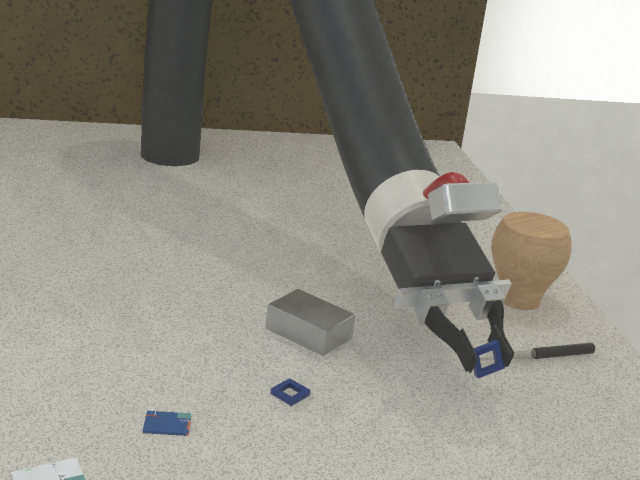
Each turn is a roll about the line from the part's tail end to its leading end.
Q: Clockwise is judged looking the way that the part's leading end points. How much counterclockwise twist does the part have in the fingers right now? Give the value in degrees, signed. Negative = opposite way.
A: -15
